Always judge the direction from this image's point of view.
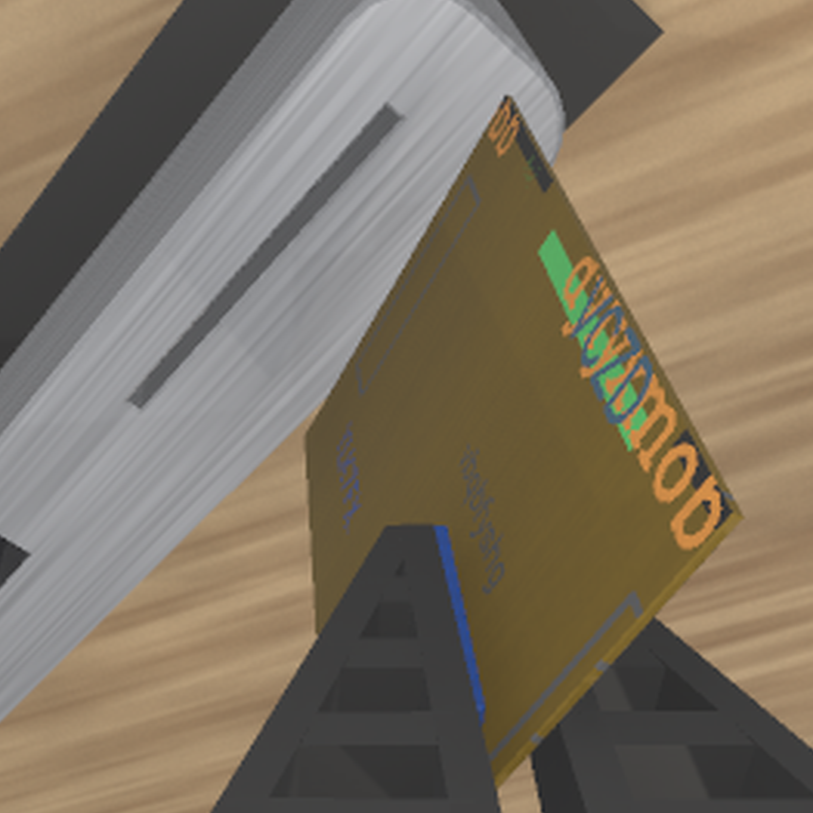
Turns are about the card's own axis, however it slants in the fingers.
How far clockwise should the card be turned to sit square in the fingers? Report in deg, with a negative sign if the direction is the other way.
-26
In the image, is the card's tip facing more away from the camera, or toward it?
Away
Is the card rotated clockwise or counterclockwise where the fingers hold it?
Clockwise
